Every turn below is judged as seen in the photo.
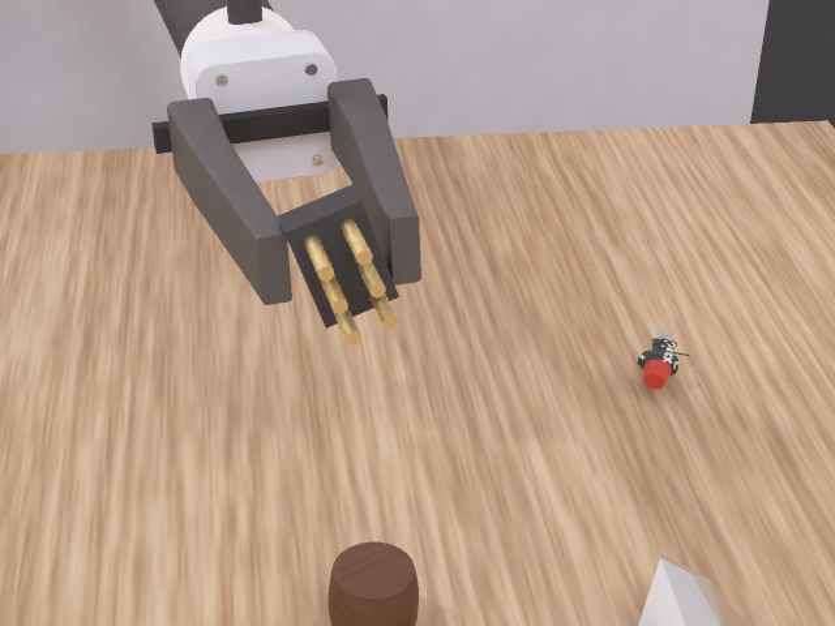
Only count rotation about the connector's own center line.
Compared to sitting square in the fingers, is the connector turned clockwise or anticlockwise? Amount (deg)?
17° anticlockwise
